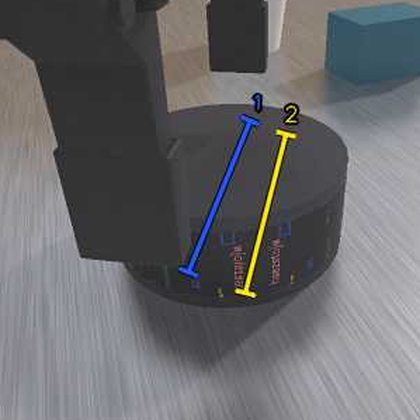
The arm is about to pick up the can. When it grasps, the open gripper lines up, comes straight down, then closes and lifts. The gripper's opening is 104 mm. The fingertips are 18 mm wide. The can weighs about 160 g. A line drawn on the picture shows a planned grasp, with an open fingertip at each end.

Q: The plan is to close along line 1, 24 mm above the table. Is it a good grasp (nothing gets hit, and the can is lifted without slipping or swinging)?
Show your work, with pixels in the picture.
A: Open fingertips: (188, 272) and (250, 120)
Way in: clear.
The fingers overlap it by 11 mm from their tips.
Width at the pads: 84 mm
Once gripped, the pads press on it head-on.
Weight: about 160 g
Center of mass: (227, 192), 0 mm horizontally from the middle of where it's gripped
The pads can hold that.
Answer: Yes
